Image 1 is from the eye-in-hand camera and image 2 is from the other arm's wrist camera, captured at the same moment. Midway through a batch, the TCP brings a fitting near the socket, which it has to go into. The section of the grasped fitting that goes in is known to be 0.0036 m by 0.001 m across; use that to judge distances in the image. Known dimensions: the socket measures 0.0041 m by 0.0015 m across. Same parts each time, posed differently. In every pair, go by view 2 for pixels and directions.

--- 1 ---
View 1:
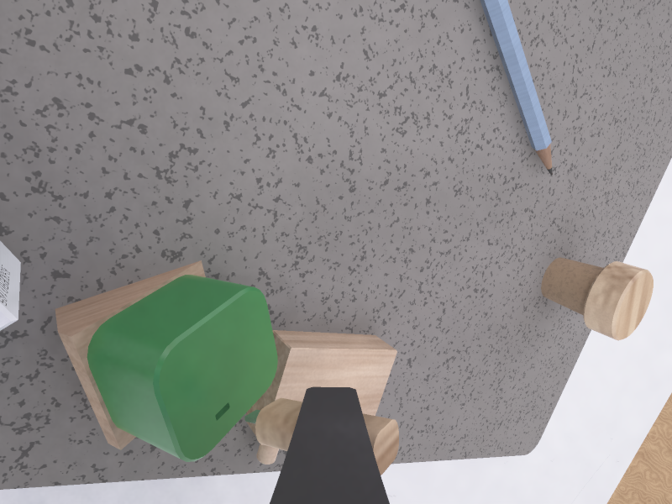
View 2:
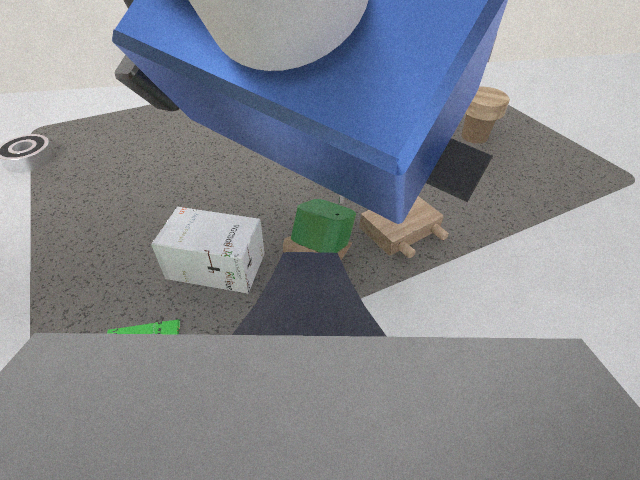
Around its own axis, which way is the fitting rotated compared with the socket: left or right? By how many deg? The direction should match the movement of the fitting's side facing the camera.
Left, 19°

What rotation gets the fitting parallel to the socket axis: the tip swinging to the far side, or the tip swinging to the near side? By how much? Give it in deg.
Far side, 3°

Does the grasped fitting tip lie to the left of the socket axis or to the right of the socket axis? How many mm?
Right, 0.5 mm

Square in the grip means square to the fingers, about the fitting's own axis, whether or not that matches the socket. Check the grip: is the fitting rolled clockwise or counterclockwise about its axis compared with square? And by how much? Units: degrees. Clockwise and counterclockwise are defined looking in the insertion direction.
Clockwise, 20°

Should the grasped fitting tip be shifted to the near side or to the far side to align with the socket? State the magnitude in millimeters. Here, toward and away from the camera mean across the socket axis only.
Near side, 1.5 mm

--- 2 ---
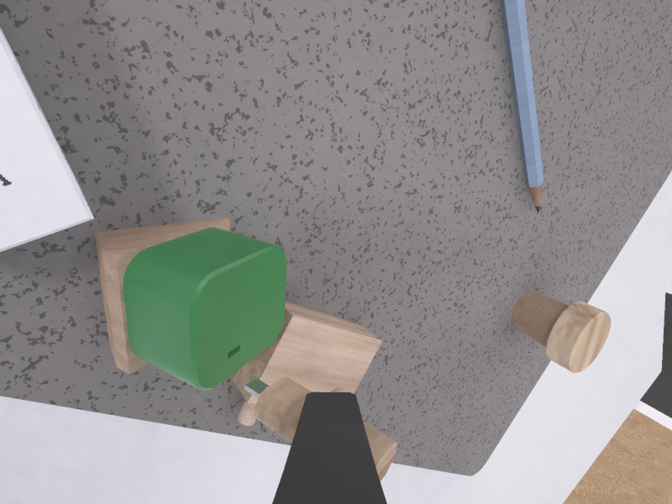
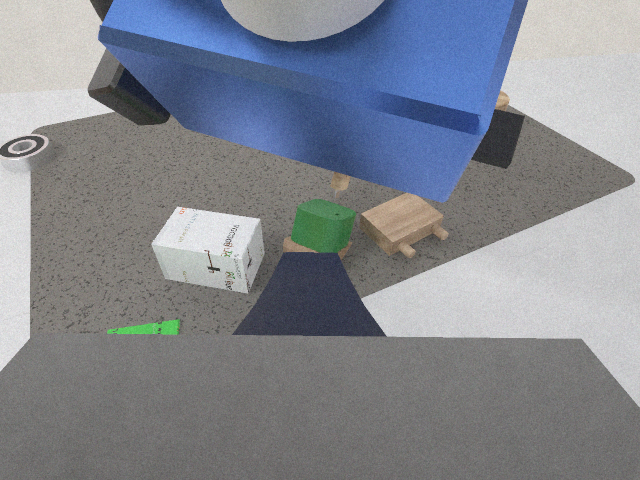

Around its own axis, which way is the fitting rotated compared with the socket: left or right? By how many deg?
Left, 9°

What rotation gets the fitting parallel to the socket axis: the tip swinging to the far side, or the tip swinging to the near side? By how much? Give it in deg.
Near side, 6°

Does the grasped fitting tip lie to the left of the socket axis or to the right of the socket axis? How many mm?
Left, 3.1 mm

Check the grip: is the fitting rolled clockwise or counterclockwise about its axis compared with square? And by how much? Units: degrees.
Clockwise, 16°

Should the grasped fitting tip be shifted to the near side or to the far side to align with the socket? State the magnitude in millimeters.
Far side, 6.6 mm

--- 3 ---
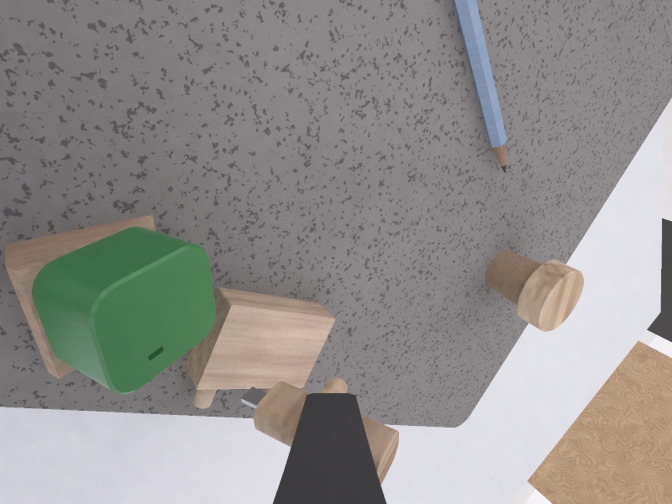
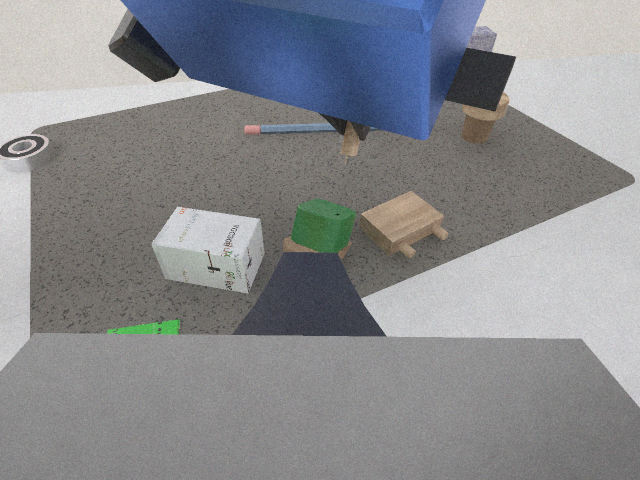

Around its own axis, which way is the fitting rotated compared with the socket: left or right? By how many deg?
0°

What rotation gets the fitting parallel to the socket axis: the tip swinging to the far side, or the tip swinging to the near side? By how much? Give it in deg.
Far side, 1°

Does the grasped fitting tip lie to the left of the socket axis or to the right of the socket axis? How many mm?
Left, 2.0 mm

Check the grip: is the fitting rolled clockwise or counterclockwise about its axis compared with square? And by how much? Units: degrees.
0°

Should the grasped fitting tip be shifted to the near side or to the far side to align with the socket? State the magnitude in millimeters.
Near side, 0.3 mm

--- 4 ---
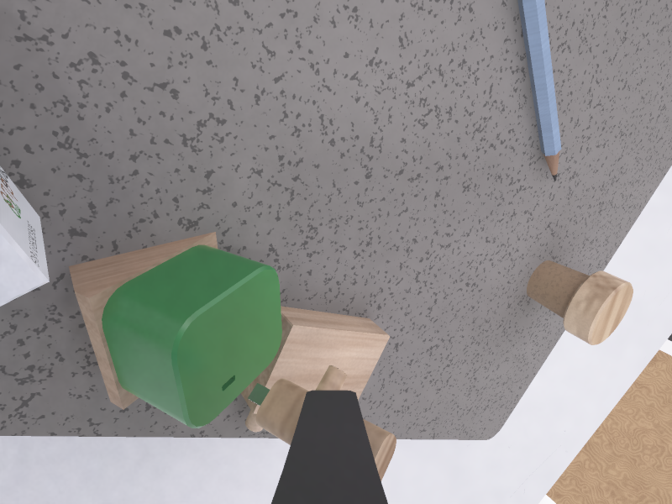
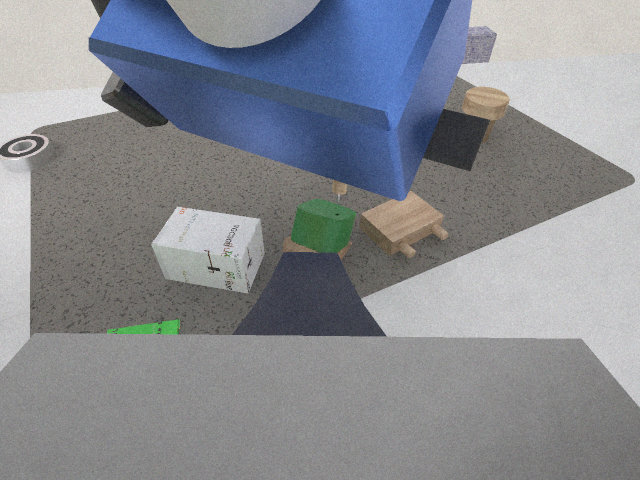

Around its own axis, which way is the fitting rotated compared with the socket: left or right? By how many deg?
Right, 29°

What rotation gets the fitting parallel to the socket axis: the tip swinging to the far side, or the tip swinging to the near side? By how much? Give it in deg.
Near side, 5°

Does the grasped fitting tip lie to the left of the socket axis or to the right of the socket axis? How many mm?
Left, 1.5 mm

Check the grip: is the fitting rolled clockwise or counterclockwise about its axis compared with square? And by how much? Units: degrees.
Counterclockwise, 29°

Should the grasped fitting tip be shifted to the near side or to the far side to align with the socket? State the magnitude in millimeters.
Near side, 0.3 mm

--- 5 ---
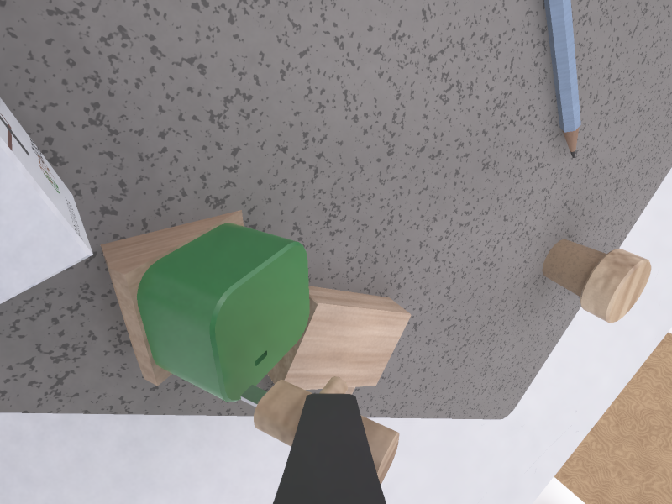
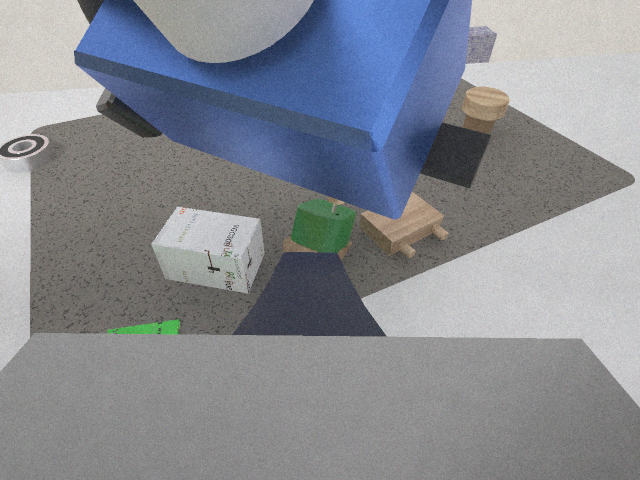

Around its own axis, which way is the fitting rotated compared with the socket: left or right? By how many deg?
Left, 2°

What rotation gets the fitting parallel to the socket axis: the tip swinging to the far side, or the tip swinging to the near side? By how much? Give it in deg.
0°

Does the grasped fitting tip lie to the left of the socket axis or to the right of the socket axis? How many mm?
Left, 2.3 mm

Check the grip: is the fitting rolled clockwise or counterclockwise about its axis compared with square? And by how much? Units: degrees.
0°

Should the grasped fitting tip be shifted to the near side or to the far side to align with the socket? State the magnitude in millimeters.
Far side, 8.3 mm

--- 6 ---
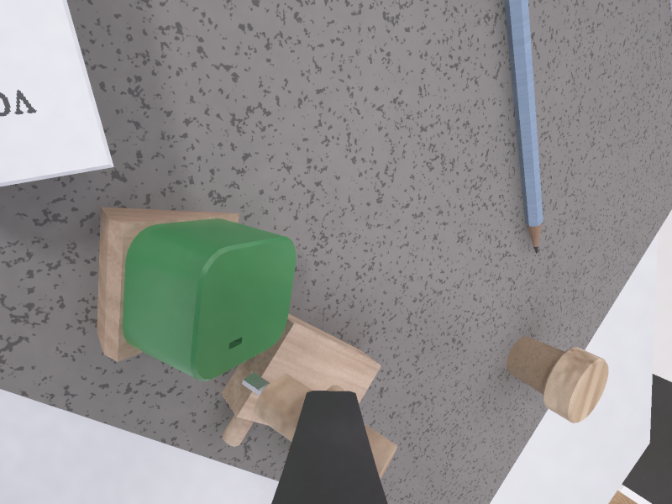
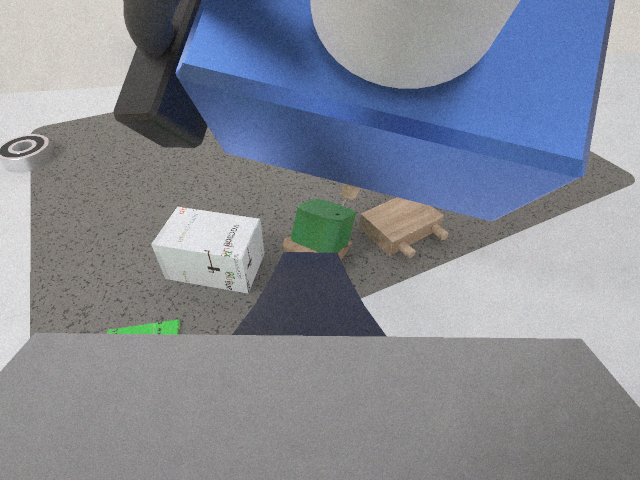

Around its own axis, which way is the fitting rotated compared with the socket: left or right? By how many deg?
0°

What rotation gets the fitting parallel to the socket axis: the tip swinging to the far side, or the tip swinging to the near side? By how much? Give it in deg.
Near side, 2°

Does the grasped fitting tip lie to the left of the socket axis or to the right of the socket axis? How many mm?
Right, 2.0 mm

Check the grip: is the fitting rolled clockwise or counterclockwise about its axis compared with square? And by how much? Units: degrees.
Clockwise, 17°

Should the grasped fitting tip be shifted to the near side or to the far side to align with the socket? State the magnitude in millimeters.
Far side, 4.9 mm
